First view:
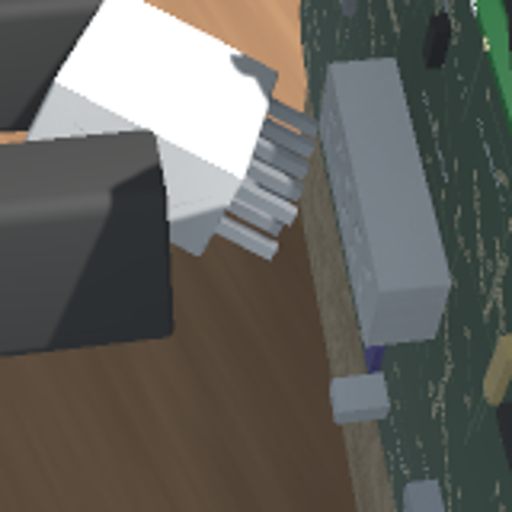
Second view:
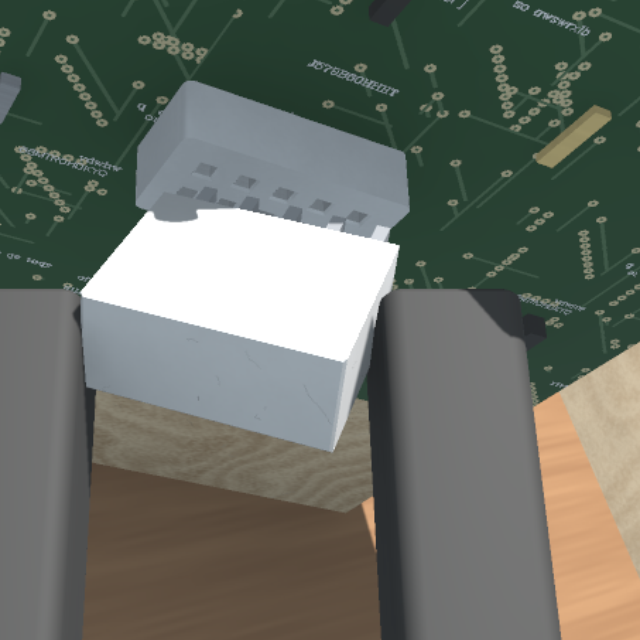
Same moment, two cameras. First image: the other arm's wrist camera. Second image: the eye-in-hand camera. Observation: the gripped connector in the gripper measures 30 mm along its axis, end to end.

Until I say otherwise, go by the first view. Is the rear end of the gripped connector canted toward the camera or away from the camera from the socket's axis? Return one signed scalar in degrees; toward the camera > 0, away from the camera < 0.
-1

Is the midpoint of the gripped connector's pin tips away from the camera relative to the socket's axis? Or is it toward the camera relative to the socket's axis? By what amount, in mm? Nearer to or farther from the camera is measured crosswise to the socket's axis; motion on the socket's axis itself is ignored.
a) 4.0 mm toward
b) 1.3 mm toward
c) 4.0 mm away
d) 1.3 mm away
a

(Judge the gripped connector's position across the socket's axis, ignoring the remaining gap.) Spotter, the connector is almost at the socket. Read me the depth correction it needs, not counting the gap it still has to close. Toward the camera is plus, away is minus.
-4.0 mm

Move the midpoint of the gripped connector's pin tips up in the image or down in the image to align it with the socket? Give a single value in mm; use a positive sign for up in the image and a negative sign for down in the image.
-2.1

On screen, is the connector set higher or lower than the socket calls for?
higher

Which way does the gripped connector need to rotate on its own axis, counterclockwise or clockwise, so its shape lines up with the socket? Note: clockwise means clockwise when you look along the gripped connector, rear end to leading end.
clockwise

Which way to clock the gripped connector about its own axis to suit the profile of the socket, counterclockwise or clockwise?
clockwise

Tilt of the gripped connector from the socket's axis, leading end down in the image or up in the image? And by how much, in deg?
33 deg down

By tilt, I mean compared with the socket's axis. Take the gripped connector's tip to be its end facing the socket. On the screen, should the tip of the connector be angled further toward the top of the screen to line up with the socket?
Yes

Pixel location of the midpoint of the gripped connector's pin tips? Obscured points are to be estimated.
(296,188)

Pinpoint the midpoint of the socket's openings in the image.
(346,201)

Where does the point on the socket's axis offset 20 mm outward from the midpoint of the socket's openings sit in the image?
(179,220)

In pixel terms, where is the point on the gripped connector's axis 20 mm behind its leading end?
(143,108)

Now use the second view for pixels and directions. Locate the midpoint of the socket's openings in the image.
(273,207)

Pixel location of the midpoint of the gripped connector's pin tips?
(293,232)

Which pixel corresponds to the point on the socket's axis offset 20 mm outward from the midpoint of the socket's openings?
(275,354)

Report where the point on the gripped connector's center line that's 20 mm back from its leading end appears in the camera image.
(238,321)

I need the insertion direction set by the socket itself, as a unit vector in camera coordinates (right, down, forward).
[0.00, -0.89, 0.46]

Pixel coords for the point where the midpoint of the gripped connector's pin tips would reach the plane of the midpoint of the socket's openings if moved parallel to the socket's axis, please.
(291,186)

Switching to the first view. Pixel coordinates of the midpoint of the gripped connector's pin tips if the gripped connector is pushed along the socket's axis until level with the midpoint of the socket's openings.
(350,182)

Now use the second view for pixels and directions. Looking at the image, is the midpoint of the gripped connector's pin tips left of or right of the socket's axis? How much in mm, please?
2.3 mm right

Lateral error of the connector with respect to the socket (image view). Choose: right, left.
Right
